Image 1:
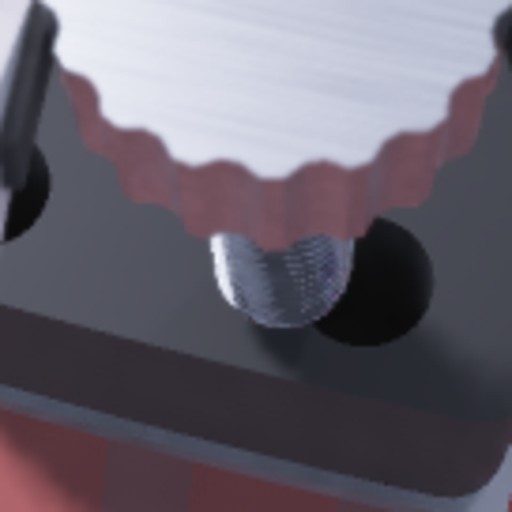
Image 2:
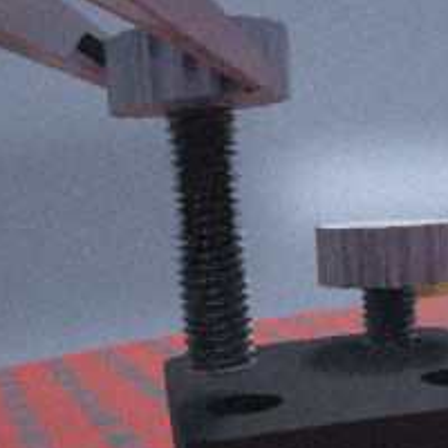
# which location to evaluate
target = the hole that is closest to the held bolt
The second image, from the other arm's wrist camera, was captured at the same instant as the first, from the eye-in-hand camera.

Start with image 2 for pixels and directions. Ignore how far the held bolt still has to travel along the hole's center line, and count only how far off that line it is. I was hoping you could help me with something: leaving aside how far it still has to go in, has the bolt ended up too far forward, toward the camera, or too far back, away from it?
back

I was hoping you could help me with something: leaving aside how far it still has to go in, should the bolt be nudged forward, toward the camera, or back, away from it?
forward

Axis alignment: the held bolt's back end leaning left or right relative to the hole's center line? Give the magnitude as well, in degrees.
0°
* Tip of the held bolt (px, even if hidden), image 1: (284, 267)
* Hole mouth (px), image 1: (364, 280)
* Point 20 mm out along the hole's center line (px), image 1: (370, 221)
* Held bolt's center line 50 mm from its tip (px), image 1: (280, 83)
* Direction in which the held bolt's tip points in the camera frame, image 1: [0.03, 0.54, 0.84]
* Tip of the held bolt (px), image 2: (221, 368)
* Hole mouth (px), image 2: (243, 404)
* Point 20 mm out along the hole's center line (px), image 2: (235, 311)
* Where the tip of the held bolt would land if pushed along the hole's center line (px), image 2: (224, 396)
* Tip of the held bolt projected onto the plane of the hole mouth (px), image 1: (284, 285)
